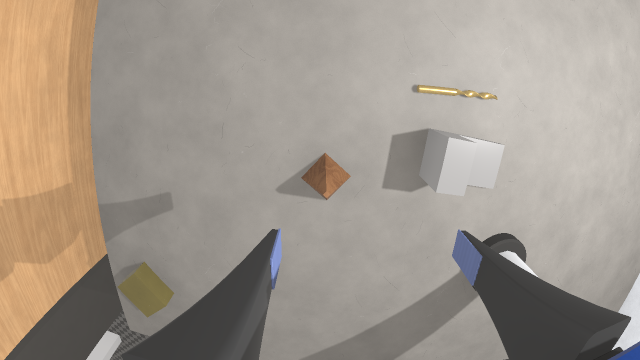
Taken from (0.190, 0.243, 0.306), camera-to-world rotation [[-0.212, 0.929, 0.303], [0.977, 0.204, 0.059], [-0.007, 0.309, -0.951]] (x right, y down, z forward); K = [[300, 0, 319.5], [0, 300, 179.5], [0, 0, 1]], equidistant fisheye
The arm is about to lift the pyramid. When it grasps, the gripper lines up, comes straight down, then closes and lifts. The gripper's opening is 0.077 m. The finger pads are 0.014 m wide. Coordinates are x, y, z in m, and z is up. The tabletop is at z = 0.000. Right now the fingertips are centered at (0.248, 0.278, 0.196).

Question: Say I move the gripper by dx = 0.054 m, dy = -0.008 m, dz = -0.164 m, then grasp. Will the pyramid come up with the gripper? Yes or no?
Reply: No

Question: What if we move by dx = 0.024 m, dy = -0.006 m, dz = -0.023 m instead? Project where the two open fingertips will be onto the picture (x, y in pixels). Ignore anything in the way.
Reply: (268, 255) and (412, 257)

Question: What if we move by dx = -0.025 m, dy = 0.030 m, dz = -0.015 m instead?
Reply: (361, 190) and (507, 193)

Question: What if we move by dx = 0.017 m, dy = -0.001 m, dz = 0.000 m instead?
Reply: (272, 273) and (438, 273)

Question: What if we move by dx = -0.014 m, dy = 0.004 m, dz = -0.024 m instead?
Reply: (300, 193) and (452, 196)

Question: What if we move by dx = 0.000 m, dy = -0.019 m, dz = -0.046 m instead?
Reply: (258, 194) and (394, 197)

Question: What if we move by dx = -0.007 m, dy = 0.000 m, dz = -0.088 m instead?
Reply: (299, 169) and (408, 173)

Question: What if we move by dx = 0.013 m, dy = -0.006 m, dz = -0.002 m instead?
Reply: (263, 261) and (431, 262)

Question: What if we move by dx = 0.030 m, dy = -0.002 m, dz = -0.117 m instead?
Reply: (290, 201) and (383, 203)
